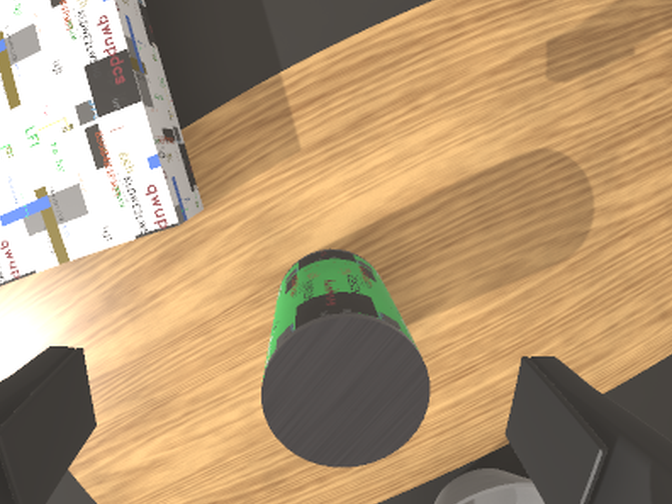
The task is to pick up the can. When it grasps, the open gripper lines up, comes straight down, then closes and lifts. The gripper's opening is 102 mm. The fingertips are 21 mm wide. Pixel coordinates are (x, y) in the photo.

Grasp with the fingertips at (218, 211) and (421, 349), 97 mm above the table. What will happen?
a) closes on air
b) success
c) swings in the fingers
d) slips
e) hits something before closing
e
